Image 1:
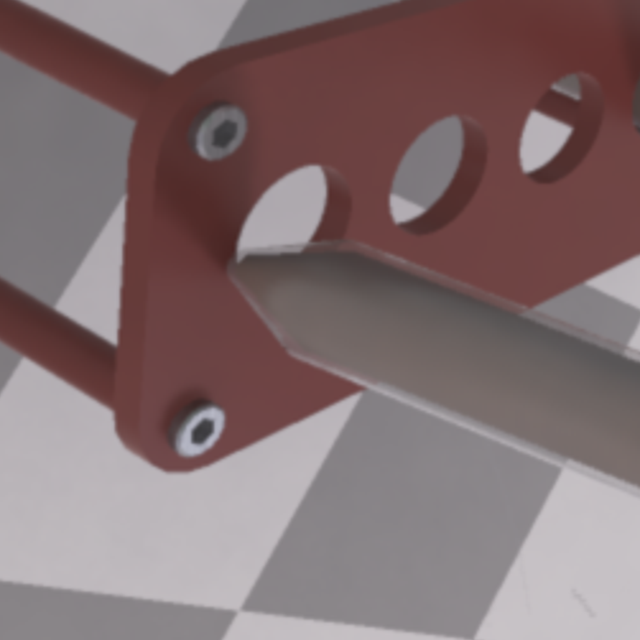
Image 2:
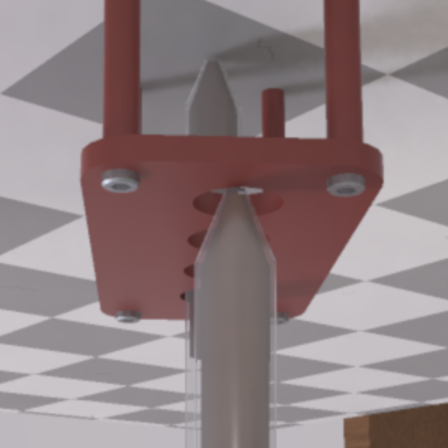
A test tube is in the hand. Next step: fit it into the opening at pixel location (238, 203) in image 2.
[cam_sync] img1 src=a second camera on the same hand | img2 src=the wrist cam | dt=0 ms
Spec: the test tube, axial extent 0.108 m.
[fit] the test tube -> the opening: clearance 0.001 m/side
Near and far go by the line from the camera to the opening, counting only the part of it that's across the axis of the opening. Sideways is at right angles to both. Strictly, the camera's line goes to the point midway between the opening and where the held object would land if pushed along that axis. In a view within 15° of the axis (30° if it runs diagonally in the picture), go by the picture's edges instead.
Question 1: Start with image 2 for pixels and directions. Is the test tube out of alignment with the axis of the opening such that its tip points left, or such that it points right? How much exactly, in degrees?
Right, 0.6°

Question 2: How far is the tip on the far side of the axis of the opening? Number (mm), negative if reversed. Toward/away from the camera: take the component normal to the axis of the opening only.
-6.7

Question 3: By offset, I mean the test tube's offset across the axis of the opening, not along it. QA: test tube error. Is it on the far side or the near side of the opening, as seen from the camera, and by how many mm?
Near side, 6.7 mm

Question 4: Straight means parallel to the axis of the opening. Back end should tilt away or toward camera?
toward

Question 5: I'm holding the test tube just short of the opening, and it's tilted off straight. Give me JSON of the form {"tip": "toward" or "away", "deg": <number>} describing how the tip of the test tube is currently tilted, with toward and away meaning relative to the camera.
{"tip": "toward", "deg": 8.2}

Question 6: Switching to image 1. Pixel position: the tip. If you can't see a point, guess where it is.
(238, 263)

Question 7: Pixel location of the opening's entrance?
(296, 230)

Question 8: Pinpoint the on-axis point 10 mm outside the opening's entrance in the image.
(370, 269)

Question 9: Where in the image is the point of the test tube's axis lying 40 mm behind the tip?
(609, 411)

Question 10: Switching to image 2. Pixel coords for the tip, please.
(235, 189)

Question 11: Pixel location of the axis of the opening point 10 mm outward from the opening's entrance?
(238, 271)

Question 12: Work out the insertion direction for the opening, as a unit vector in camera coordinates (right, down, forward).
[-0.01, -0.99, 0.17]

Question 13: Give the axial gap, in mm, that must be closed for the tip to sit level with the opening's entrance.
0.3 mm

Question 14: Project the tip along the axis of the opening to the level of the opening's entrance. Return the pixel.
(235, 187)

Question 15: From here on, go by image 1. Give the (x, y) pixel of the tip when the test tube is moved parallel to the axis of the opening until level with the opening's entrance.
(235, 262)

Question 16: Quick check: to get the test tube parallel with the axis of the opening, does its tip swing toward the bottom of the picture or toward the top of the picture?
Up

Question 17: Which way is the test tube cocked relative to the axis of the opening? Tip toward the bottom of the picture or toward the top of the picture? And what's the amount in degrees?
Down, 5.3°
